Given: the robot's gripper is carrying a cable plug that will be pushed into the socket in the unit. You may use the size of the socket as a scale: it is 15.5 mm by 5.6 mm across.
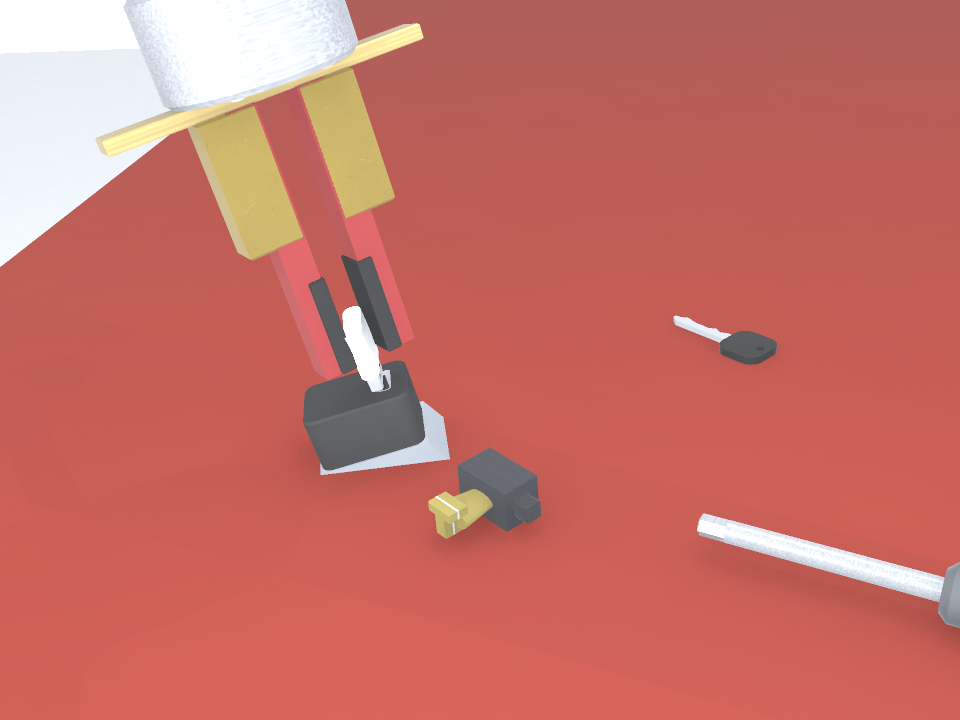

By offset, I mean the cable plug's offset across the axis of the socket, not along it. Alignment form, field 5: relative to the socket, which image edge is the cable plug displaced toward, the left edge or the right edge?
Left edge
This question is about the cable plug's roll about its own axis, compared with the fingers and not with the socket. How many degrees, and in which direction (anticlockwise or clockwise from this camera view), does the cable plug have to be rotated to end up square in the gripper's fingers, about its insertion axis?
27°, anticlockwise
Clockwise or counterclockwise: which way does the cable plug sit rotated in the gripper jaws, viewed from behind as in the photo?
Clockwise
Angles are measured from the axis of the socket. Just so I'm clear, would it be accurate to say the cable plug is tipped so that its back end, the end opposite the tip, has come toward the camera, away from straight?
Yes
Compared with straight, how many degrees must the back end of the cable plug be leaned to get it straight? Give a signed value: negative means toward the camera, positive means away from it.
+11°
